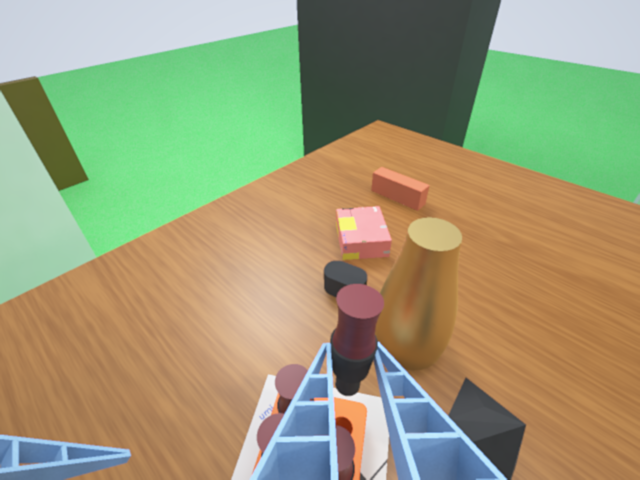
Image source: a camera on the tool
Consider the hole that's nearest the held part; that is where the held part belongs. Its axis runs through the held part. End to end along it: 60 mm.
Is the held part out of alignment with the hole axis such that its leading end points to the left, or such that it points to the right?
left
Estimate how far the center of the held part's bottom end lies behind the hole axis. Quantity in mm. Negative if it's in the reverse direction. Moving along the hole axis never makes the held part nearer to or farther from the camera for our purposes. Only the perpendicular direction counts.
1.5
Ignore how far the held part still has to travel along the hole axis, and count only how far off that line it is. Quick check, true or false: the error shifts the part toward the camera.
False
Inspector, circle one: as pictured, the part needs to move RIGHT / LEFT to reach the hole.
Left
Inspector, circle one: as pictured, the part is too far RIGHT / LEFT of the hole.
Right
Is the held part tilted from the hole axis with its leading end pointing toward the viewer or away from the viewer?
toward
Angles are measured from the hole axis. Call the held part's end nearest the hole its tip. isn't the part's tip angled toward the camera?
yes
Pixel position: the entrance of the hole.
(341, 427)
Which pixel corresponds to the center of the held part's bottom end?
(347, 385)
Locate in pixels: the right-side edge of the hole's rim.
(352, 429)
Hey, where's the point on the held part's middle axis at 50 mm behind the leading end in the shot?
(357, 317)
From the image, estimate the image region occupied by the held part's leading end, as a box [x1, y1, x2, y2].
[335, 375, 359, 396]
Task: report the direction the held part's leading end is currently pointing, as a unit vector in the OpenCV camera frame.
[-0.04, 0.81, 0.59]
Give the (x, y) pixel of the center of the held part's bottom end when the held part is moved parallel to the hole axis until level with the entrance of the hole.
(344, 425)
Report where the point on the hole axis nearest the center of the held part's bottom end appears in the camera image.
(344, 388)
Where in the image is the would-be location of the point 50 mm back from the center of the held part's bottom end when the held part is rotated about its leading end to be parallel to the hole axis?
(351, 325)
